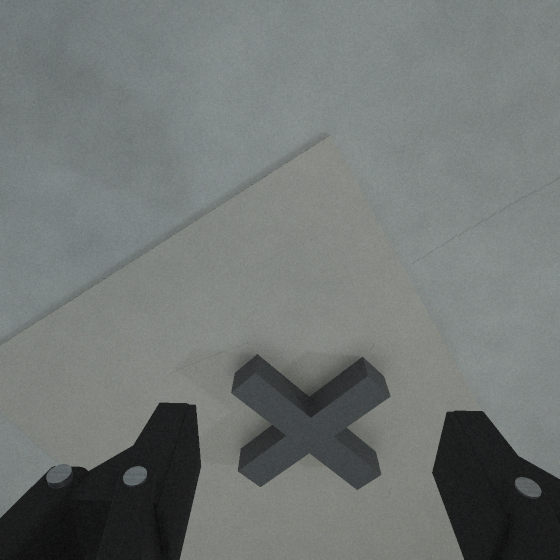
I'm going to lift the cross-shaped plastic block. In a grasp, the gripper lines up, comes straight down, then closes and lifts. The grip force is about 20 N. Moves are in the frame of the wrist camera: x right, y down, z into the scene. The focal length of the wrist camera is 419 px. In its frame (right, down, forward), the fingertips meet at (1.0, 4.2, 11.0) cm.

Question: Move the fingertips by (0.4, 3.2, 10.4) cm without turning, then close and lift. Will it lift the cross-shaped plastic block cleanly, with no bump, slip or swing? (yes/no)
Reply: yes

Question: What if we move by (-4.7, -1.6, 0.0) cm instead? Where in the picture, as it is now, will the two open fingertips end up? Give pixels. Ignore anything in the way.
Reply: (20, 376) and (258, 382)

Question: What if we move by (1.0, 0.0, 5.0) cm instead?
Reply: (250, 387) and (416, 392)
